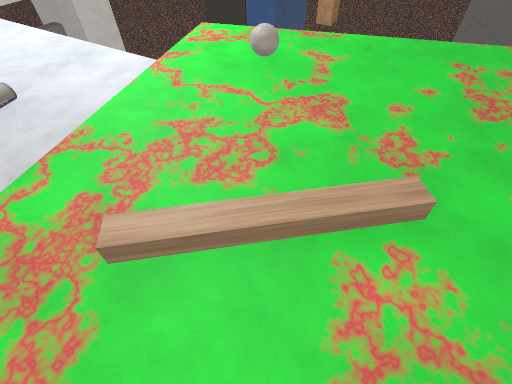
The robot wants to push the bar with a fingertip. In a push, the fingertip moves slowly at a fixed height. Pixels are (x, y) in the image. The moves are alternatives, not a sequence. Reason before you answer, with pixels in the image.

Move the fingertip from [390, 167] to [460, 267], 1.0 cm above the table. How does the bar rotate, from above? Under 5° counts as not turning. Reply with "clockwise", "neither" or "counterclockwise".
Center of mass: [271, 217]
Looking along the push, its line passes 9.1 cm left of the center of mass.
Pushing on the left turns it clockwise.
Answer: clockwise

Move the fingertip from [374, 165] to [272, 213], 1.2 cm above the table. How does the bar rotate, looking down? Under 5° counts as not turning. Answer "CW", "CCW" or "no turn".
Center of mass: [271, 217]
Looking along the push, its line passes 0.1 cm right of the center of mass.
The fingertip meets that side 69° from head-on, so it slides along it, and the force ends up left of the center of mass.
That turns it clockwise.
Answer: CW

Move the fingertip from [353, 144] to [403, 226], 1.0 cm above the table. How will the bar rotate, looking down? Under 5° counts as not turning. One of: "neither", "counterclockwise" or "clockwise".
Center of mass: [271, 217]
Looking along the push, its line passes 7.5 cm left of the center of mass.
Pushing on the left turns it clockwise.
Answer: clockwise

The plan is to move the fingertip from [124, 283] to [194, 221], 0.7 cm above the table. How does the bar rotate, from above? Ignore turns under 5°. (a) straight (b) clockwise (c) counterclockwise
Center of mass: [271, 217]
Looking along the push, its line passes 3.7 cm left of the center of mass.
Pushing on the left turns it clockwise.
Answer: b

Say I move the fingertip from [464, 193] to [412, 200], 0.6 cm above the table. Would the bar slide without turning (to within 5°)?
Center of mass: [271, 217]
The line of the push goes through the center of mass.
That leaves almost no lever to turn it.
Answer: Yes

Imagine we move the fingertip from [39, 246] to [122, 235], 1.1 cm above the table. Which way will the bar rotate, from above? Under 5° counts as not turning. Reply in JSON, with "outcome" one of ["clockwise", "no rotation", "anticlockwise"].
Center of mass: [271, 217]
The line of the push goes through the center of mass.
That leaves almost no lever to turn it.
Answer: {"outcome": "no rotation"}

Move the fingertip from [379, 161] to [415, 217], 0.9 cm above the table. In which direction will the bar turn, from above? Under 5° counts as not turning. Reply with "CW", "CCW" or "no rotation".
Center of mass: [271, 217]
Looking along the push, its line passes 8.7 cm left of the center of mass.
Pushing on the left turns it clockwise.
Answer: CW
